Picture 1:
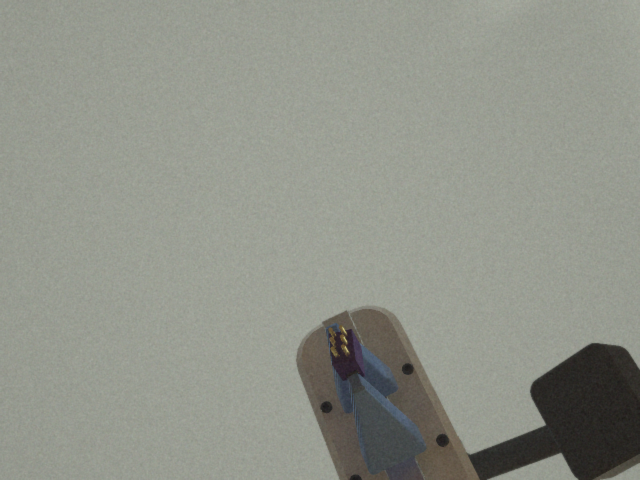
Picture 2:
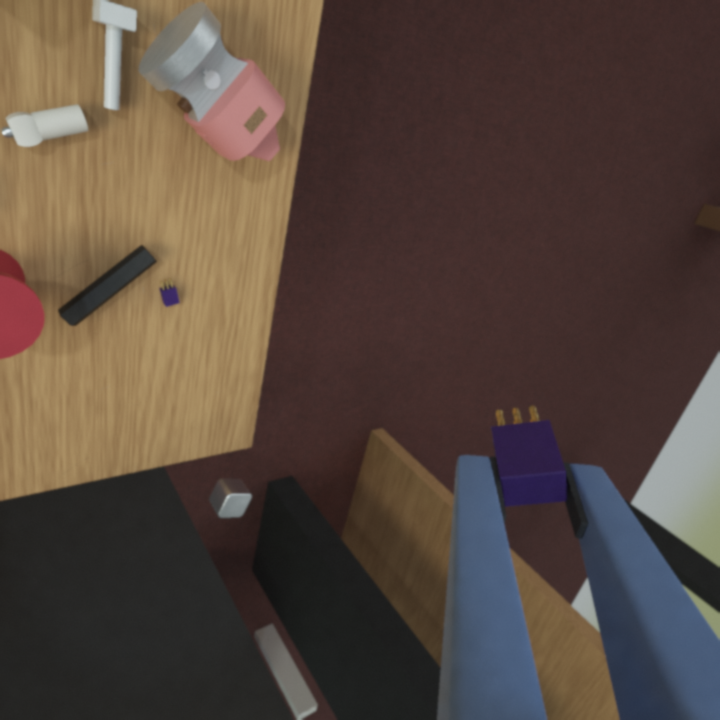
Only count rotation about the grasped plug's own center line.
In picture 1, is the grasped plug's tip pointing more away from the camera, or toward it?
toward
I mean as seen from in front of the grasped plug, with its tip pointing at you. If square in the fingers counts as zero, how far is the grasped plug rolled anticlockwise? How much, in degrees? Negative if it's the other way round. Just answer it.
-15
